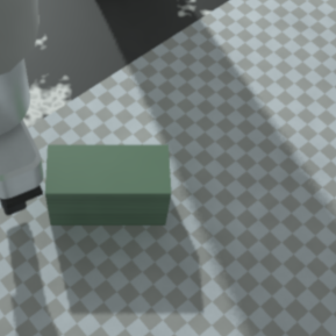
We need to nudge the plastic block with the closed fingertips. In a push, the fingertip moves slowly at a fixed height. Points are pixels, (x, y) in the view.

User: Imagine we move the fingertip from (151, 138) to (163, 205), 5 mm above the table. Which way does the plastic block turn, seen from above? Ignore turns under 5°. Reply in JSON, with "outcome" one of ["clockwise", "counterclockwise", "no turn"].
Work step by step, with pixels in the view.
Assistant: In the view, it goes mostly down.
The center of mass is at (108, 186). Projected to the push's height, it's at (108, 198).
The push's line passes right of the center of mass.
Pushing down, right of the center of mass, turns it clockwise.
Answer: {"outcome": "clockwise"}
